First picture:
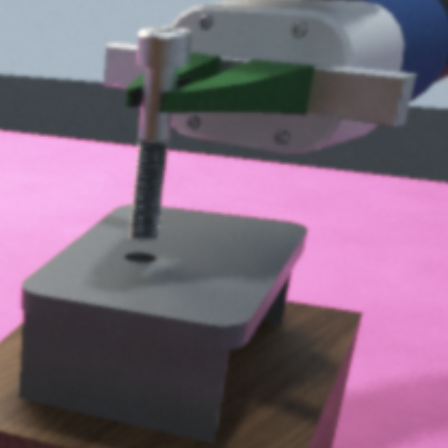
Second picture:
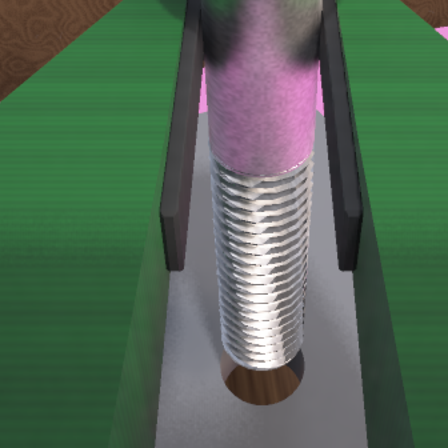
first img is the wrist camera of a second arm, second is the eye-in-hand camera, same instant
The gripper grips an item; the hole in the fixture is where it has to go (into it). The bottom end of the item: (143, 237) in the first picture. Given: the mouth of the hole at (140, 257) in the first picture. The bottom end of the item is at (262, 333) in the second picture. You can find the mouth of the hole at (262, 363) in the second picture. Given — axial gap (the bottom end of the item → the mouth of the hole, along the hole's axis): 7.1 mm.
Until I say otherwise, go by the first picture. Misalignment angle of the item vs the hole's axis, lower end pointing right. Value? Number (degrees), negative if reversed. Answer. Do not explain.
-0.1

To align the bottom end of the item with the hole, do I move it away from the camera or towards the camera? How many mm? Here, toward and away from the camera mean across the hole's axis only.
0 mm

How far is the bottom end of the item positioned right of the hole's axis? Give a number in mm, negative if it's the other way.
0
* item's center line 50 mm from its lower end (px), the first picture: (160, 80)
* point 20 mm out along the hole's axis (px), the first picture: (146, 198)
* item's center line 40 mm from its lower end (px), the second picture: (261, 75)
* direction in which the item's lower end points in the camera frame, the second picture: [0.00, 0.79, 0.62]
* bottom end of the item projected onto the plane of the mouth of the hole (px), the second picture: (262, 365)
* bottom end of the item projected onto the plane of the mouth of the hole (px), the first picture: (140, 257)

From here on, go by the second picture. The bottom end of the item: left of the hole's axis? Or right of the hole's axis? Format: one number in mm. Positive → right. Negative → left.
0
